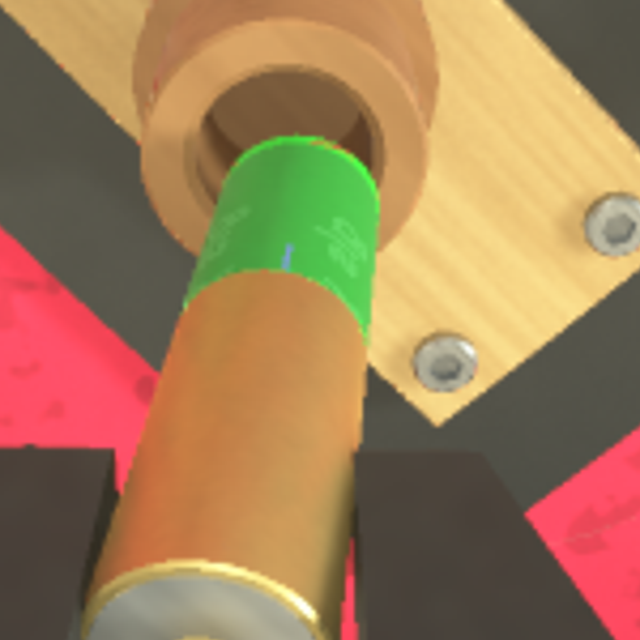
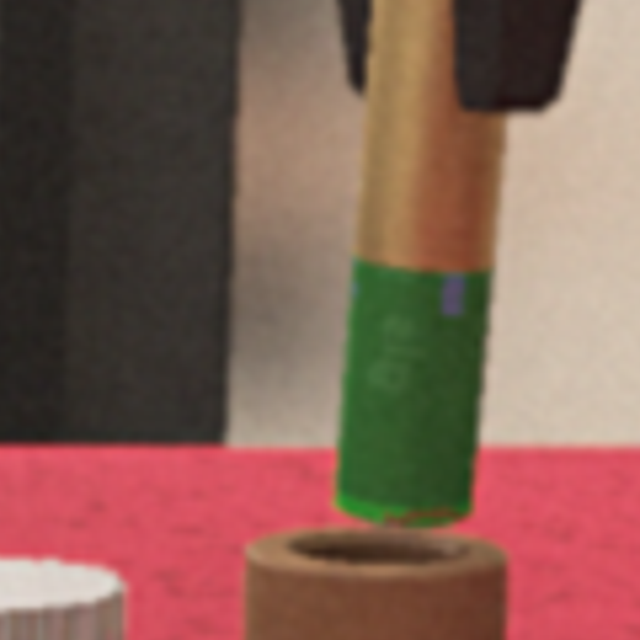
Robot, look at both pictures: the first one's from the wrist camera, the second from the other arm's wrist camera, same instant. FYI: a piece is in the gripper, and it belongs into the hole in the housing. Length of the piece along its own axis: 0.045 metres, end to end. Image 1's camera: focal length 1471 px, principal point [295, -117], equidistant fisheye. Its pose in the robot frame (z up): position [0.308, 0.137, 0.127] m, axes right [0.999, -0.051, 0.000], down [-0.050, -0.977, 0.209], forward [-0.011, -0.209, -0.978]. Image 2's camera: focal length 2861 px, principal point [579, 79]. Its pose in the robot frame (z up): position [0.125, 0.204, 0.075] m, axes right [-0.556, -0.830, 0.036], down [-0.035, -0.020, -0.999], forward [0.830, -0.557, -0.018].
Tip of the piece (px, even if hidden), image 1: [300, 206]
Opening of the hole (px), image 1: [284, 158]
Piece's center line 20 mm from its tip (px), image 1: [267, 363]
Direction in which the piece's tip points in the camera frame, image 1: [0.09, -0.22, 0.97]
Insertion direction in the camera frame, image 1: [0.00, -0.21, 0.98]
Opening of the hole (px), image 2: [378, 548]
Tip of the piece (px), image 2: [402, 512]
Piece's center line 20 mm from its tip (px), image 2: [425, 245]
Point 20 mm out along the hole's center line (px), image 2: [387, 275]
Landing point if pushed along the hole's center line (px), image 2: [401, 543]
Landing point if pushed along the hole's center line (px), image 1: [299, 192]
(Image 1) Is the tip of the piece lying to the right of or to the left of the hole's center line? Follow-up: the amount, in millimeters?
1 mm right
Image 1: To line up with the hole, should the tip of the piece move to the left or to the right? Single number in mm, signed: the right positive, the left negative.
-1
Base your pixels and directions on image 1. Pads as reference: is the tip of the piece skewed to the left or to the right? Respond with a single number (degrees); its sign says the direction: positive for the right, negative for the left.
+5
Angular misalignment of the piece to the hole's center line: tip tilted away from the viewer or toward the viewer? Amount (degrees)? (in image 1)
1 deg toward
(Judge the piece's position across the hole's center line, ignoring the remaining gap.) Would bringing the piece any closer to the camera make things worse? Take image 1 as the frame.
No
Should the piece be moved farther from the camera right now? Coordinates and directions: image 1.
No
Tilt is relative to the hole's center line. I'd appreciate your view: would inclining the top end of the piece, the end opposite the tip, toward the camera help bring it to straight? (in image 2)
No
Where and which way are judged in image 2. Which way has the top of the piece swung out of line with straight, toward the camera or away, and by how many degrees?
Toward the camera, 4°
